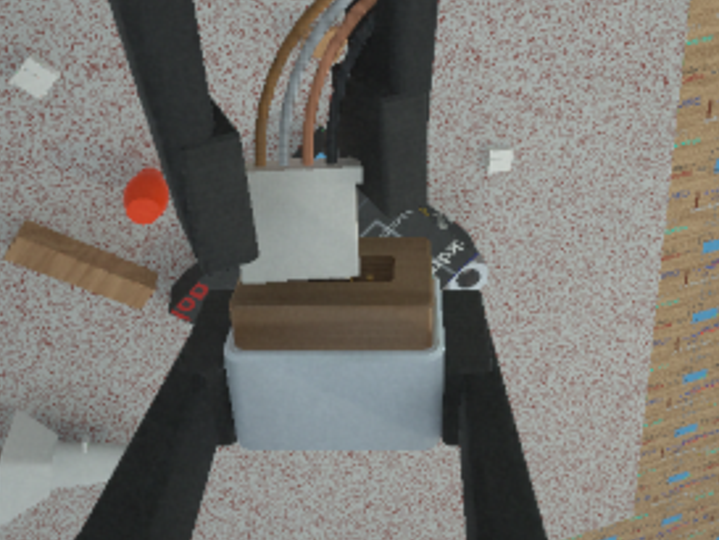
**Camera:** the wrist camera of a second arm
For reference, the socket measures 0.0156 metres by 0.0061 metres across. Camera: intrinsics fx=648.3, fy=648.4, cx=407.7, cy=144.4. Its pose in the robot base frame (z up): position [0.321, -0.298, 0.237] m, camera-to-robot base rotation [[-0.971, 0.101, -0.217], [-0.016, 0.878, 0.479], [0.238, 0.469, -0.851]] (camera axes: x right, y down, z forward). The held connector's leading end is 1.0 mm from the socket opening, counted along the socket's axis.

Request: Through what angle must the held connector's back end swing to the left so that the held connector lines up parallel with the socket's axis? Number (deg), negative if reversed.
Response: 1
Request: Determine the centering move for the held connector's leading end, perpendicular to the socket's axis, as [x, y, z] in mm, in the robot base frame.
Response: [-4.8, 0.1, -1.4]
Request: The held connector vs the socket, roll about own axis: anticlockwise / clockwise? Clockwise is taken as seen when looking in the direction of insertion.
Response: anticlockwise
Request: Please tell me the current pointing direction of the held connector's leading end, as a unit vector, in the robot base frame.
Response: [0.03, 0.95, 0.30]
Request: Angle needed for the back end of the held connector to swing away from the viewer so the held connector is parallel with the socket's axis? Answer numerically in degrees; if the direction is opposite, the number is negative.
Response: -14
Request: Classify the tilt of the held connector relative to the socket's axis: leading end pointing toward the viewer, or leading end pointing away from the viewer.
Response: toward
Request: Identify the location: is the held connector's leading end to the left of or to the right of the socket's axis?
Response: left
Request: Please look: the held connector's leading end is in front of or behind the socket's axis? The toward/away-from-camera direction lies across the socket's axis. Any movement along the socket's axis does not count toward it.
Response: in front
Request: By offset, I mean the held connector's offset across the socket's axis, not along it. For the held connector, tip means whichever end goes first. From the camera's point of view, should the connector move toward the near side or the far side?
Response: Toward the far side.
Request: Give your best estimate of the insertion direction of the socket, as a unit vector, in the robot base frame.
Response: [0.00, 1.00, 0.07]
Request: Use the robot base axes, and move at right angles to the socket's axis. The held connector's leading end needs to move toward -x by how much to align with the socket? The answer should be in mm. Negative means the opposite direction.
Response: 4.8
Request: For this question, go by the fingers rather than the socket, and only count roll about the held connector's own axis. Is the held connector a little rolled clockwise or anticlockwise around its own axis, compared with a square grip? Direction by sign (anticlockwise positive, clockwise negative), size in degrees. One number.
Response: -22
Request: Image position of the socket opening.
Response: (336, 268)
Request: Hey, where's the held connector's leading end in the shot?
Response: (302, 272)
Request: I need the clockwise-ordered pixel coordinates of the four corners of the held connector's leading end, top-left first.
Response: (246, 268), (358, 261), (359, 277), (240, 285)
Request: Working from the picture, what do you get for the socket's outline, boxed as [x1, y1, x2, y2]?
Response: [275, 255, 394, 281]
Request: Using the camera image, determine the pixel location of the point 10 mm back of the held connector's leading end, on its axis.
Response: (297, 199)
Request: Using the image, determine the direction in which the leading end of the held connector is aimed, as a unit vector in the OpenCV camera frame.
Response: [0.02, 0.98, 0.20]
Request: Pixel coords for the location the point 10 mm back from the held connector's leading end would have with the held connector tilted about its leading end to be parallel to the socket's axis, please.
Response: (296, 207)
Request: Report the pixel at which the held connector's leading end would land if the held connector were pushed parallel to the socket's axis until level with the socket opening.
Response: (302, 279)
